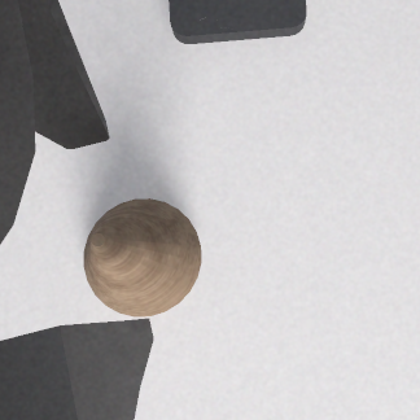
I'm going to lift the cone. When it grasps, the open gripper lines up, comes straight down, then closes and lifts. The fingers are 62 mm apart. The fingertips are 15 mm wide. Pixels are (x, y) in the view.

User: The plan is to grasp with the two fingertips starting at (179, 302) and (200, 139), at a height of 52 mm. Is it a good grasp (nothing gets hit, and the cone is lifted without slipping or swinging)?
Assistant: No.
